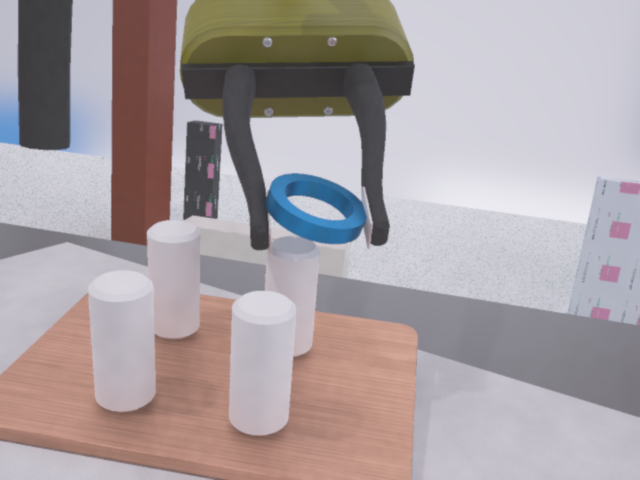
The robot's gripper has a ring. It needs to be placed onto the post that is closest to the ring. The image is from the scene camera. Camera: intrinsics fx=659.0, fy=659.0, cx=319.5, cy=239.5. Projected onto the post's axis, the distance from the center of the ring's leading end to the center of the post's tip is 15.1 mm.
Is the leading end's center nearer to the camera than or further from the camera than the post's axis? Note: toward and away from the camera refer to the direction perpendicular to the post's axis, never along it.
nearer

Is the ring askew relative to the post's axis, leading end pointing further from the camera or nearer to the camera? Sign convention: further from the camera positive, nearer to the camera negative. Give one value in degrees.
8

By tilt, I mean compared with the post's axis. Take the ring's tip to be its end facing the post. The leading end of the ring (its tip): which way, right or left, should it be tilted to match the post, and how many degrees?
Right, 13°

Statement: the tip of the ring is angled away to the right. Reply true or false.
false

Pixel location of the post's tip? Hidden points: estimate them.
(293, 244)

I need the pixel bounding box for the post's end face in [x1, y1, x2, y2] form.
[272, 236, 315, 254]

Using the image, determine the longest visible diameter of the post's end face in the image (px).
44 px

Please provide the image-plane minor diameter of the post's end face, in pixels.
18 px

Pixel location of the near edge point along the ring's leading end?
(310, 241)

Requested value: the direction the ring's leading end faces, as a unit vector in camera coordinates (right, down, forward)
[-0.30, 0.81, 0.50]

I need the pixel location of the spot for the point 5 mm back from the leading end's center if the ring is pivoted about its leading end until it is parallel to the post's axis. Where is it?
(314, 204)

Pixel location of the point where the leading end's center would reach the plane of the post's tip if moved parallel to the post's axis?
(311, 247)
